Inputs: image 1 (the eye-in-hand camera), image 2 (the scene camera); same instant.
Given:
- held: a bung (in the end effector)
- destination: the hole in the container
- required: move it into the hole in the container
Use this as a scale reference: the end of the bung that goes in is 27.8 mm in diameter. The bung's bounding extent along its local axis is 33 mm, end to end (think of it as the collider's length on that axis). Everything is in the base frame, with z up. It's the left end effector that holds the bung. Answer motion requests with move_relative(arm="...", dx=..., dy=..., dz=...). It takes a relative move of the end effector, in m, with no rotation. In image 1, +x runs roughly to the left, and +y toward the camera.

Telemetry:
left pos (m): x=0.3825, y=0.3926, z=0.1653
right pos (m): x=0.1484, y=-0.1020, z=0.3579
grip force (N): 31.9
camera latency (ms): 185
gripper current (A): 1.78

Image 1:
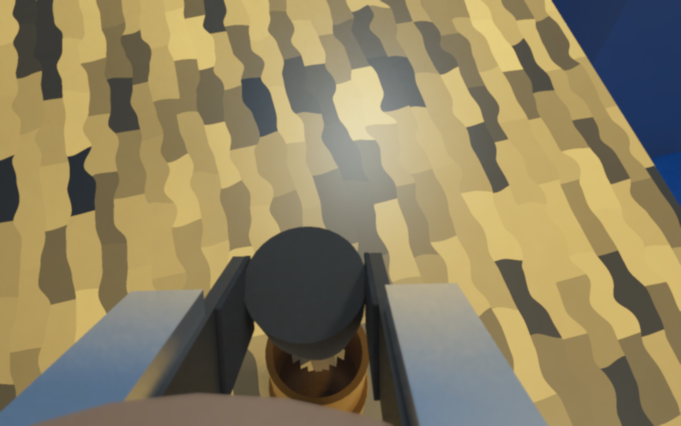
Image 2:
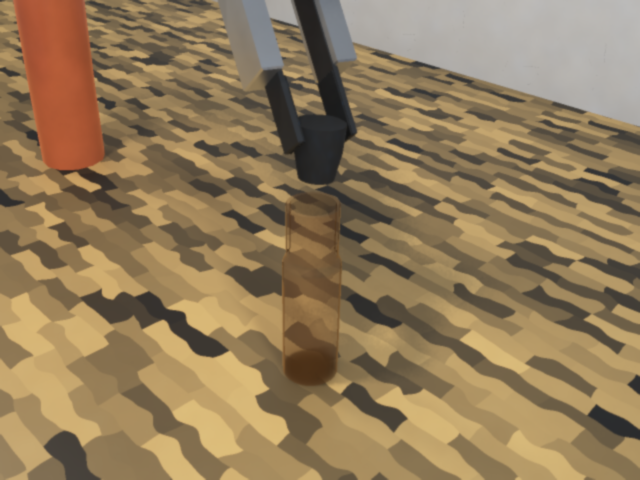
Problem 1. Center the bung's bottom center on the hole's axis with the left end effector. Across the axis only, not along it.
move_relative(arm="left", dx=0.0000, dy=0.0029, dz=0.0000)
